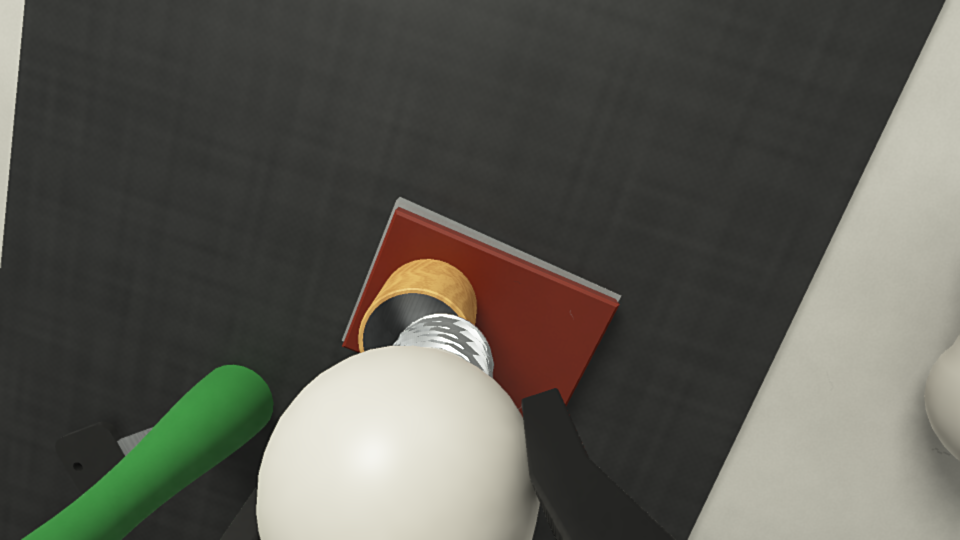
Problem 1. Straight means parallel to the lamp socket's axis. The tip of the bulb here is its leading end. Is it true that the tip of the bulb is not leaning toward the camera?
Yes
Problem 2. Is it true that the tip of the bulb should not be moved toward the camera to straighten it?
No
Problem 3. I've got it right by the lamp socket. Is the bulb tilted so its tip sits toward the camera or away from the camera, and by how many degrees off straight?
Tip away from the camera, 2°
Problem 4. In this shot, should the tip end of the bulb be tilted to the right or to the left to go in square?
It should be tilted to the left.
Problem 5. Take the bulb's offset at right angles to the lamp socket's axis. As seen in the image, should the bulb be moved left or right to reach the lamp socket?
Left
